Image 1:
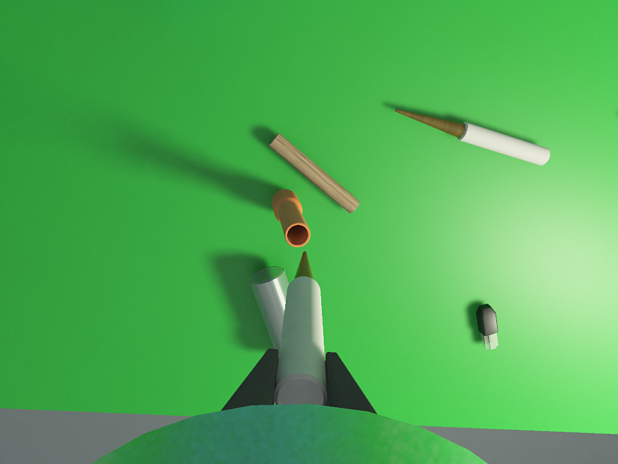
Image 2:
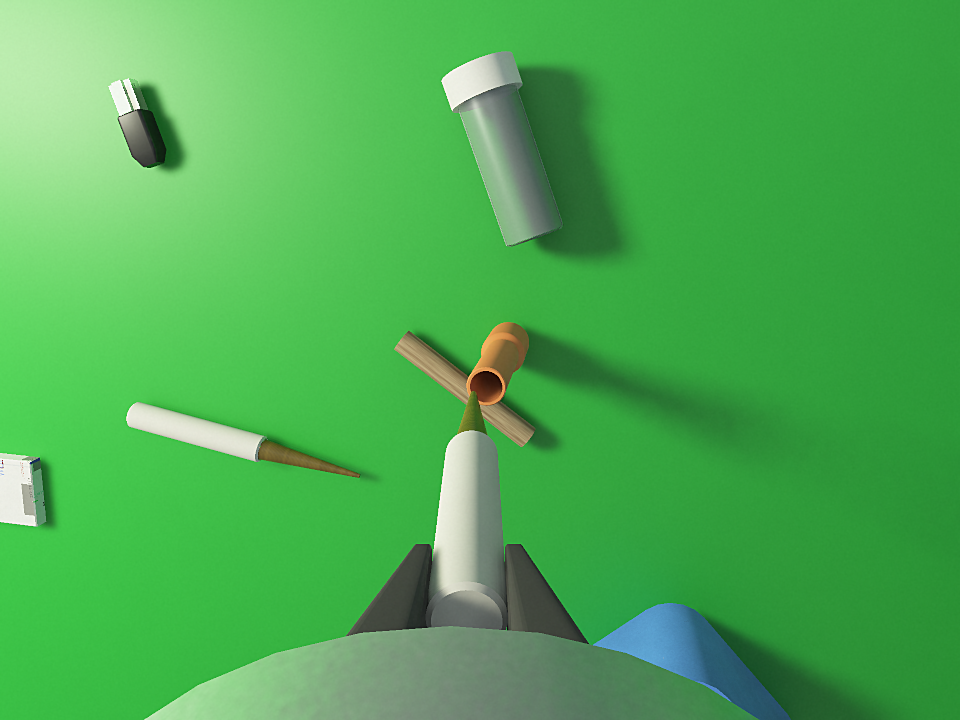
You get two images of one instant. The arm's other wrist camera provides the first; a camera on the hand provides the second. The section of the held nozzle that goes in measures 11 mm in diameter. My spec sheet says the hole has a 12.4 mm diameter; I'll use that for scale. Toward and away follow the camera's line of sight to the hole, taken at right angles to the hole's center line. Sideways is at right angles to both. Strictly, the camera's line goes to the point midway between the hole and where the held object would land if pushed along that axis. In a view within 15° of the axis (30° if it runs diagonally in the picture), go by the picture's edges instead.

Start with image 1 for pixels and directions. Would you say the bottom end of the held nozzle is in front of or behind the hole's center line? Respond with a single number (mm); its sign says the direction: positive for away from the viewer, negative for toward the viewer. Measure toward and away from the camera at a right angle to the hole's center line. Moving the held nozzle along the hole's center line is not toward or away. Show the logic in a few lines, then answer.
Image 1: leading end at (304, 253), hole at (297, 235)
Image 2: leading end at (473, 394), hole at (486, 386)
Let g be the gap along the axis, d the offset away from image 1's camera, and s the offset to the right in image 1
s ≈ 0.1 mm
In image 1 it looks 10.4 mm out along the axis: 0.32 g + 0.95 d = 10.4
In image 2 it looks 4.2 mm out along the axis: 0.29 g - 0.63 d + 0.72 s = 4.2
Solving: g = 22.0 mm, d = 3.6 mm
Final answer: 3.6
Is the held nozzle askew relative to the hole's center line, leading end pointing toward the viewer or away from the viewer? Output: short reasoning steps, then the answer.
If it were straight, the held nozzle would be seen about 21° from end-on
It's seen about 17° from end-on
Its rear end leans 21 - 17 = 4° toward the viewer, so its leading end points away from the viewer
Final answer: away
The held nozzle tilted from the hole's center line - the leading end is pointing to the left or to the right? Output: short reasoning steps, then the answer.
Leading end at (304, 253)
50 mm back along its center line: (303, 288)
If it were straight, that would be at (319, 291)
The difference has a component of 13.6 px to the left
At about 2.33 px/mm, that's 13.6 / 2.33 = 5.8 mm
Its rear end leans asin(5.8 / 50) = 7° that way, so its leading end points to the right
Final answer: right
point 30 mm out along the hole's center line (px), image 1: (304, 252)
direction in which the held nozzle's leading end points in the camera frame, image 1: [0.00, -0.25, 0.97]
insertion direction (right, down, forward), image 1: [-0.14, -0.29, 0.95]
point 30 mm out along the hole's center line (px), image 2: (474, 410)
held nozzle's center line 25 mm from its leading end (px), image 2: (472, 418)
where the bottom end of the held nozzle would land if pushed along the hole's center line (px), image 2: (482, 378)
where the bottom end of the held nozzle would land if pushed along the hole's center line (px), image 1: (299, 240)
